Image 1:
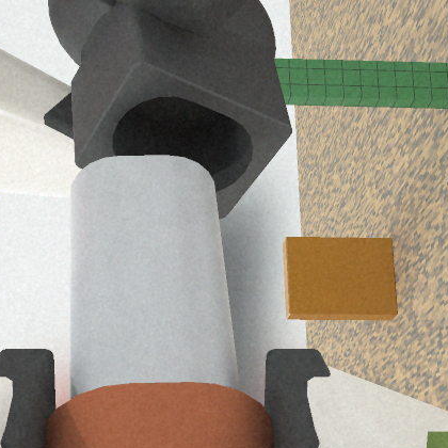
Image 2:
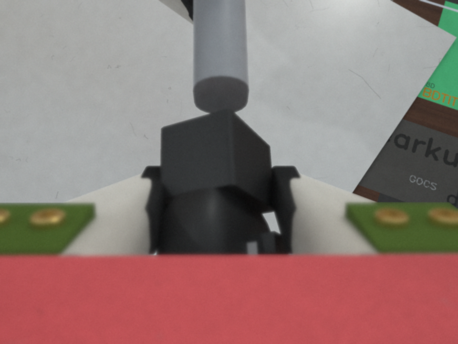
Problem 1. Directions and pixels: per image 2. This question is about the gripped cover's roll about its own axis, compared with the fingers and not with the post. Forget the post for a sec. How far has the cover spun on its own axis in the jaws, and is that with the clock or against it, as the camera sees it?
28 degrees against the clock
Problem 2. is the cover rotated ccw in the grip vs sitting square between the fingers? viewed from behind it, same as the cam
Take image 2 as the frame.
yes
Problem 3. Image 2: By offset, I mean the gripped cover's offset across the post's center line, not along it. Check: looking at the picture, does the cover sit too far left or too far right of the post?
Too far left
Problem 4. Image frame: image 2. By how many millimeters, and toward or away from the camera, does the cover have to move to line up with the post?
6.0 mm toward the camera.
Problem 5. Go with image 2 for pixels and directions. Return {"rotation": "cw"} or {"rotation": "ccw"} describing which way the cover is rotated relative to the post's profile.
{"rotation": "ccw"}
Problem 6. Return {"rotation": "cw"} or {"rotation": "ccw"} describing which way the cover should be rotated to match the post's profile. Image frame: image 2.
{"rotation": "cw"}
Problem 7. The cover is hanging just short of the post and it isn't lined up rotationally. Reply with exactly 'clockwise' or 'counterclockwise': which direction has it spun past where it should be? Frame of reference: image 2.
counterclockwise
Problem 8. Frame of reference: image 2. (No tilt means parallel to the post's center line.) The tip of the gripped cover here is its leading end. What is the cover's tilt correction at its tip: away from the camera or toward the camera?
The tip needs 2° toward the camera.
